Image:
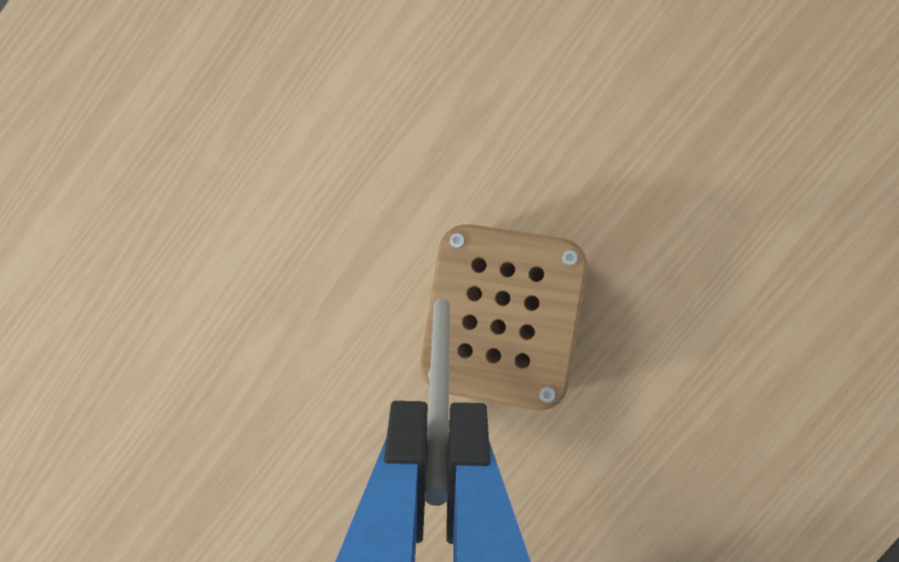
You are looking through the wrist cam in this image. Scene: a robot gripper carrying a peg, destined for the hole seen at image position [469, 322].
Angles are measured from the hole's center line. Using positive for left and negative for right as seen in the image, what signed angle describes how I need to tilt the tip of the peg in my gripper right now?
-8°
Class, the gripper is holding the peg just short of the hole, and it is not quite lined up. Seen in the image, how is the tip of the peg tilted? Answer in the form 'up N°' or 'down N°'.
up 28°
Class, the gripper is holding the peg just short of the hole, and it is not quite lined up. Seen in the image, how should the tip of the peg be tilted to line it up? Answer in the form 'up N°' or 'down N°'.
down 28°
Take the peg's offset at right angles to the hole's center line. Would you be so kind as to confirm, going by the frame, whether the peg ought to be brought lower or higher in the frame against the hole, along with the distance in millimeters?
Lower, 5.2 mm
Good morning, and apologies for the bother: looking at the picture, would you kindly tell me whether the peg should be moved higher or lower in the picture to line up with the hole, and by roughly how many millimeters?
Lower, by 5.2 mm
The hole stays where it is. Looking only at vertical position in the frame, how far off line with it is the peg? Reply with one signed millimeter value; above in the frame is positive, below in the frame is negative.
+5.2 mm
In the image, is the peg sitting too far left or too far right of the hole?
Left
